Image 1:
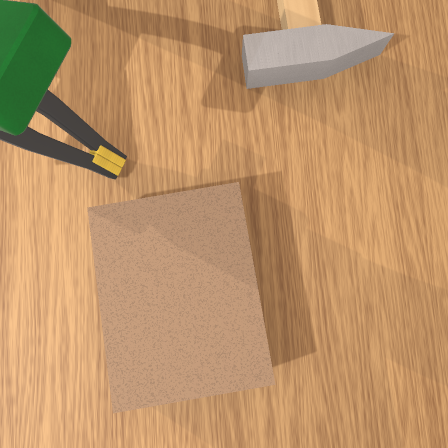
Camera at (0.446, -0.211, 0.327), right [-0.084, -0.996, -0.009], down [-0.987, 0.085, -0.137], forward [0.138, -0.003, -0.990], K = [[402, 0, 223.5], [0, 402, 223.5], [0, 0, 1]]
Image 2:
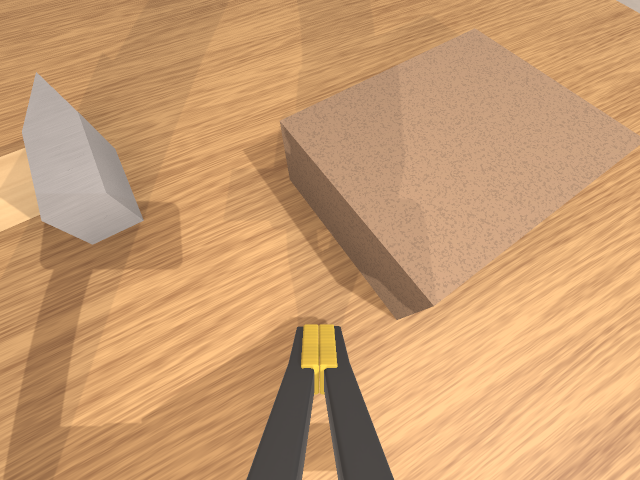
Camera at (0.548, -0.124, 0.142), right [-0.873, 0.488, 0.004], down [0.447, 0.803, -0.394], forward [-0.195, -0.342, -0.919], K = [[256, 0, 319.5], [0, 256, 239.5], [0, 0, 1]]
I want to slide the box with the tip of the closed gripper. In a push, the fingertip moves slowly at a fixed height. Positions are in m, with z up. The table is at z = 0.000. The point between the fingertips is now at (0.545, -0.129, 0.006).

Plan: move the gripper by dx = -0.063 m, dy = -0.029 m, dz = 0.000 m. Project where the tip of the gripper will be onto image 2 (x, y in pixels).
(389, 234)

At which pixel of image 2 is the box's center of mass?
(438, 162)

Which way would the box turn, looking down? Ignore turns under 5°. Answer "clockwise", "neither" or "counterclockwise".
neither
